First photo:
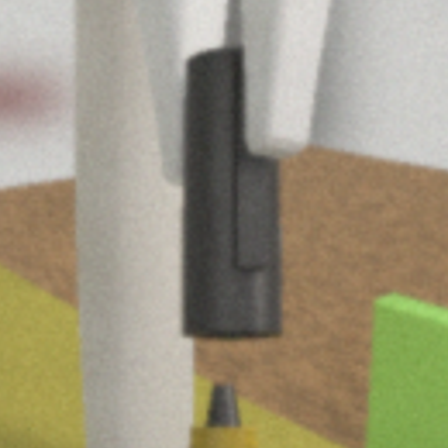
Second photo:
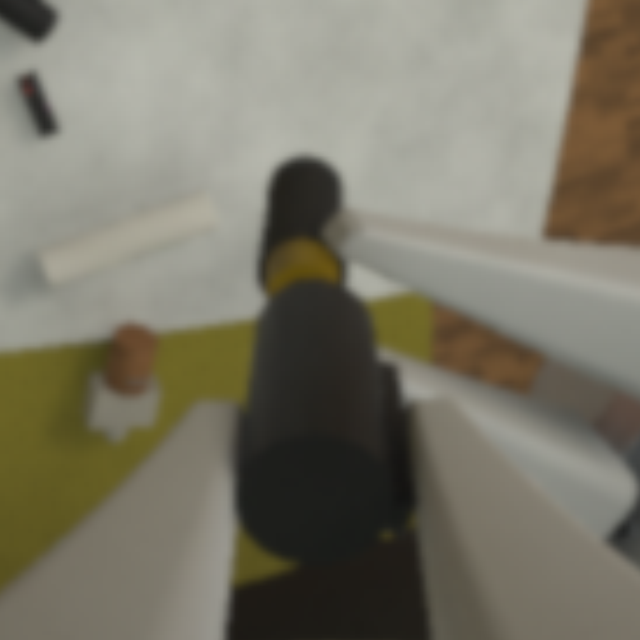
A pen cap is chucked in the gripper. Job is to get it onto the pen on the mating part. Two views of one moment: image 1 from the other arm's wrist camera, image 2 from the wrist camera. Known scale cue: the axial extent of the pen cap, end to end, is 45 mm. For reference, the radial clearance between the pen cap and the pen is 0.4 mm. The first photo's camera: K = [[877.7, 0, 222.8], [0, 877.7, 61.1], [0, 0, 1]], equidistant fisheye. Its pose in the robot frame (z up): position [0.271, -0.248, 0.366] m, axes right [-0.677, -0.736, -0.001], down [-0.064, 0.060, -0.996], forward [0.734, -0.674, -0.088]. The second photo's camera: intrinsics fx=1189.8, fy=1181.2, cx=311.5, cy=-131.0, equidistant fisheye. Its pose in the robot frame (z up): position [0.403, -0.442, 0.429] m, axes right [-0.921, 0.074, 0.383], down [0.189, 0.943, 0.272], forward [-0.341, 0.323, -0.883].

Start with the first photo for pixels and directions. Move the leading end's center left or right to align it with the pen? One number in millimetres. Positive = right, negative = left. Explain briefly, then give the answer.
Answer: Leading end at x=231, y=336, pen at x=223, y=383
Gap along the axis ≈ 7.4 mm
Pushed straight on, it lands at x=231, y=383
Its miss has a component of 8.6 px right
Scale that way ≈ 6.49 px/mm
Offset = 8.6 / 6.49 = 1.3 mm
Final answer: -1.3

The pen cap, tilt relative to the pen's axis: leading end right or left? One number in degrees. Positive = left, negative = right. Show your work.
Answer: Leading end at x=231, y=336
30 mm back along its center line: x=231, y=152
If it were straight, that would be at x=231, y=152
The difference has a component of 0.0 px left
At about 6.11 px/mm, that's 0.0 / 6.11 = 0.0 mm
Its rear end leans asin(0.0 / 30) = 0° that way
Final answer: 0

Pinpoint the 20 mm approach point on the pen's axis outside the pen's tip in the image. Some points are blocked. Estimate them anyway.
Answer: x=223, y=259

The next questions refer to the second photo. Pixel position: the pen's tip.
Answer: x=300, y=313

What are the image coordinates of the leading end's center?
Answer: x=315, y=332

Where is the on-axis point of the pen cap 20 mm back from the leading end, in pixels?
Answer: x=314, y=395

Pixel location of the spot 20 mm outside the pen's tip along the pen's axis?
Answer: x=298, y=371

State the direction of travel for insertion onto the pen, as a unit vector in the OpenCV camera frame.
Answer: [0.00, 0.00, 1.00]

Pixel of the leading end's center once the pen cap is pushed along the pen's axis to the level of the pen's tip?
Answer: x=315, y=312
